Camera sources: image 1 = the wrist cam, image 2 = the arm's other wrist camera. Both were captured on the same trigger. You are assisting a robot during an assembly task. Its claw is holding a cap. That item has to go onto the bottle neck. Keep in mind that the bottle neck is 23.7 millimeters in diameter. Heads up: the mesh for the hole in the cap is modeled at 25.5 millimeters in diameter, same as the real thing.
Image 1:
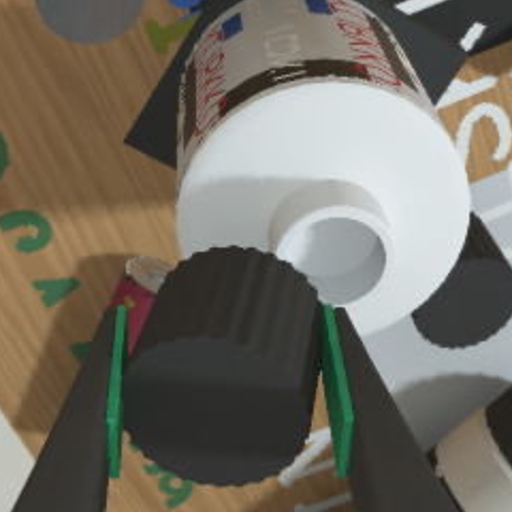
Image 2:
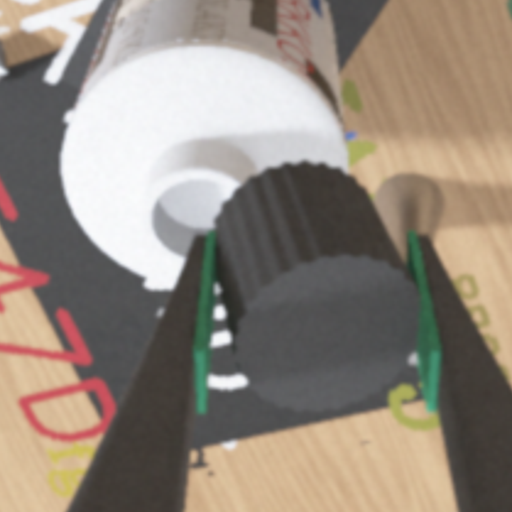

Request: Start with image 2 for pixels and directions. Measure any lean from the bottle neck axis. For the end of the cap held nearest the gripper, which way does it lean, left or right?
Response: right
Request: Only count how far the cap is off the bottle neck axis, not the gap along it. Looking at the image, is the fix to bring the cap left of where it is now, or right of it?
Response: The fix is to bring it left.
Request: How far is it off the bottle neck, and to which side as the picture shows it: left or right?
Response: 17.8 mm to the right
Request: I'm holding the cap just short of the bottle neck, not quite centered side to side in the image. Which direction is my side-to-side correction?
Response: Leftward.
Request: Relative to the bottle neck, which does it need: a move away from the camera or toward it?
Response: away
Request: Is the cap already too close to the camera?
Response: Yes
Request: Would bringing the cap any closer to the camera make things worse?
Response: Yes
